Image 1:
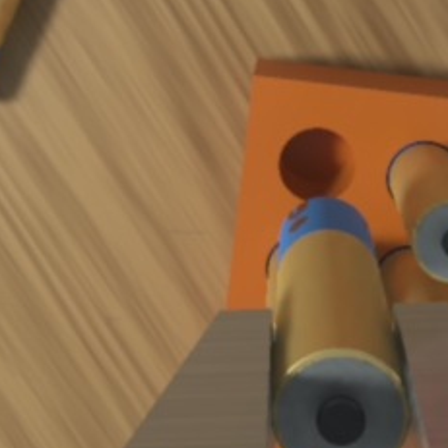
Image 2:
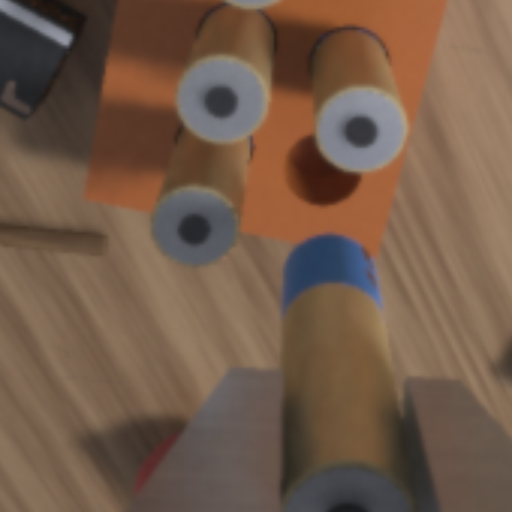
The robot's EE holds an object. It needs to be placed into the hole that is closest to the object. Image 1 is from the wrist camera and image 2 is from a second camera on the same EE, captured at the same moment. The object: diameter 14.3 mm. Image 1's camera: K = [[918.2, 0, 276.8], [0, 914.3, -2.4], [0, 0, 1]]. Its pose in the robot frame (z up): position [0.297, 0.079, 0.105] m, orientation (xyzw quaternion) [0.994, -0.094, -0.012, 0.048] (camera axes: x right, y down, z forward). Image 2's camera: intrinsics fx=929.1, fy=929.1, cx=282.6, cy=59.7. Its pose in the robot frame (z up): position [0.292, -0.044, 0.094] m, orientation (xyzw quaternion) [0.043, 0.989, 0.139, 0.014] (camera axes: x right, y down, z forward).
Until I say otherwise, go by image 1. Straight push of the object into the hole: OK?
Yes. It's lined up and straight, so slide it straight in.
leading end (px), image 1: (325, 240)
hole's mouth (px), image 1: (317, 165)
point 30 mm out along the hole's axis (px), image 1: (321, 215)
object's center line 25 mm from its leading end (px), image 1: (331, 310)
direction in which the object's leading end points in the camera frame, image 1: [0.02, -0.10, 1.00]
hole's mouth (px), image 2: (323, 169)
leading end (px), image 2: (329, 275)
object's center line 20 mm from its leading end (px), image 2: (334, 350)
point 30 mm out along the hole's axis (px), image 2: (327, 240)
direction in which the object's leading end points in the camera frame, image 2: [0.01, -0.28, 0.96]
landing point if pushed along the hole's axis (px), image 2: (322, 169)
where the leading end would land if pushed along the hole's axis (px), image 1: (317, 165)
